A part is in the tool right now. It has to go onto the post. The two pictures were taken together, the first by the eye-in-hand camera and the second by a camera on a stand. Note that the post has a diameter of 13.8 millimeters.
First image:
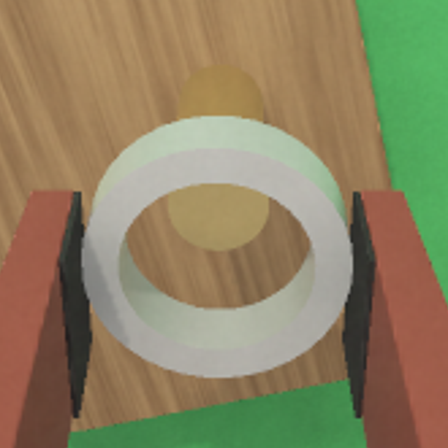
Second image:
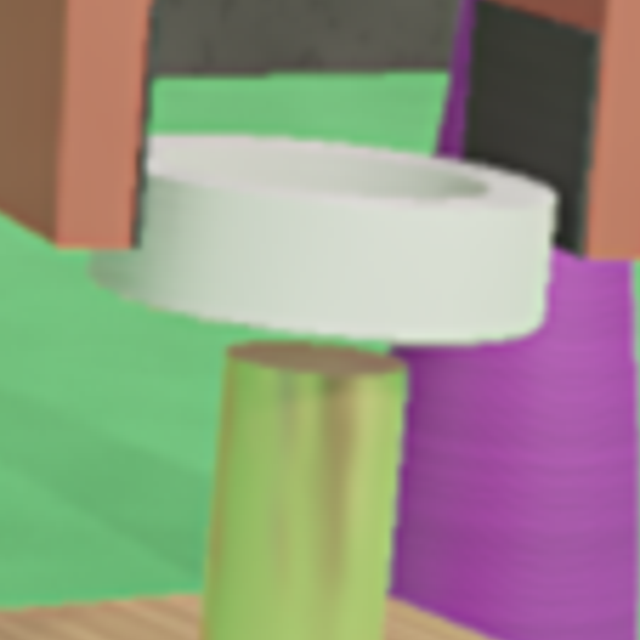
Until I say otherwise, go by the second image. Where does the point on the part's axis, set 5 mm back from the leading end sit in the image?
(319, 231)

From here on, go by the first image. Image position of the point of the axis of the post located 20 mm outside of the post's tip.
(217, 286)

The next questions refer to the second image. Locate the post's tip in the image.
(315, 357)

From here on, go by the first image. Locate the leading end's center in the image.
(218, 232)

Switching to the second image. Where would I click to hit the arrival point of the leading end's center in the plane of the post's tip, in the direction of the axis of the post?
(307, 353)

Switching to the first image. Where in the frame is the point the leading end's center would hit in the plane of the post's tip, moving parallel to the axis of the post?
(218, 217)

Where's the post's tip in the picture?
(218, 207)

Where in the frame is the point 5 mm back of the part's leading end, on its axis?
(217, 251)

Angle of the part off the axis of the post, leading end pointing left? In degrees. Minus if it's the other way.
-1

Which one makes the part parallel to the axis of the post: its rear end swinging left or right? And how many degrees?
right, 1 deg

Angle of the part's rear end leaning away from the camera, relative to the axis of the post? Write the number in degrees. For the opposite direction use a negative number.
0

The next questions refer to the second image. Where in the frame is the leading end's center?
(312, 297)

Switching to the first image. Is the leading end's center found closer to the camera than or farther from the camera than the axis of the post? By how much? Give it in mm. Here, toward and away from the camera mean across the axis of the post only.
farther, 2 mm

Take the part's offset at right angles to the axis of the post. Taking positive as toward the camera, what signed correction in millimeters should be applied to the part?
+2 mm

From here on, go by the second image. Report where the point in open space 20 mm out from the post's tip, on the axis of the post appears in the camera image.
(339, 93)

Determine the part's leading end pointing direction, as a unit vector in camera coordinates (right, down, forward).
[-0.10, 0.99, 0.04]

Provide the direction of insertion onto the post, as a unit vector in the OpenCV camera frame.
[-0.09, 1.00, 0.04]
